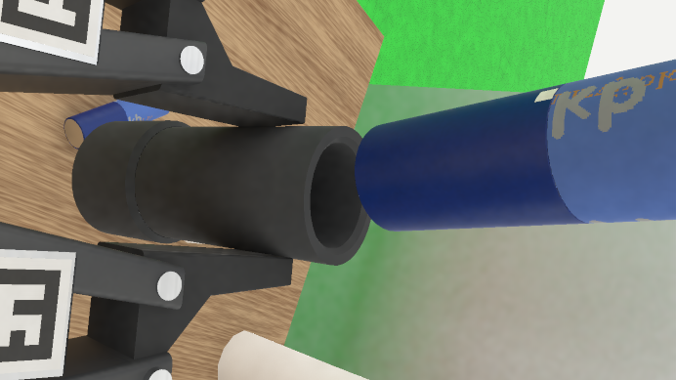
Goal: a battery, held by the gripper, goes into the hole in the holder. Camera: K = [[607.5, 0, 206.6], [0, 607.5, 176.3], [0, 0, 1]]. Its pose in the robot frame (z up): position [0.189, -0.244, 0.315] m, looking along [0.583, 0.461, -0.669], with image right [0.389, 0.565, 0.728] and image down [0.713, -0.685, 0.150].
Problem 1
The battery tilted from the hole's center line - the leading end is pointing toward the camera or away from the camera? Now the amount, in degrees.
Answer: Away, 14°

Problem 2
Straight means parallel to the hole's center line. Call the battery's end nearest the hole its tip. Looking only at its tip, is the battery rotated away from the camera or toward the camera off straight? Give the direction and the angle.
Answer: Away from the camera, 14°

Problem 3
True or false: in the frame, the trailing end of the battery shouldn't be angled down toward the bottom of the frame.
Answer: False

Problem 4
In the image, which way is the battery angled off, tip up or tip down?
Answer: Tip down

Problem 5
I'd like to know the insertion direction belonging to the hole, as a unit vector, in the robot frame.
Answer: [0.06, -0.08, -0.99]

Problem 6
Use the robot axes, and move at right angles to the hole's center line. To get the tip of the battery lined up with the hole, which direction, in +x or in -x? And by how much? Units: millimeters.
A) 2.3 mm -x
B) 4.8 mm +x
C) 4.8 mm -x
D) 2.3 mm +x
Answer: B

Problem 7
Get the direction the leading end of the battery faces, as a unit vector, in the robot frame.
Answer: [0.33, -0.02, -0.94]

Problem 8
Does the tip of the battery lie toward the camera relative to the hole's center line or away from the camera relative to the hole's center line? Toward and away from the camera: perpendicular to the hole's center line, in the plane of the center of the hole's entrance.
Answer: Toward

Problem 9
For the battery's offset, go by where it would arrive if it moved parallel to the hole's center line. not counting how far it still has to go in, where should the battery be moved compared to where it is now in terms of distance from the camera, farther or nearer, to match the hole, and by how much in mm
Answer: farther, 3.0 mm
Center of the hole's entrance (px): (342, 195)
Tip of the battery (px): (389, 177)
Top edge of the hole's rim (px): (345, 142)
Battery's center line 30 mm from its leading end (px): (578, 152)
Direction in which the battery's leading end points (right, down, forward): [-0.57, 0.11, 0.82]
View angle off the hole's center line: 61°
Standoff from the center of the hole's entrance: 10.5 mm
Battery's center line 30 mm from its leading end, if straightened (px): (596, 188)
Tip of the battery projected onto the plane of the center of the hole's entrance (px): (335, 174)
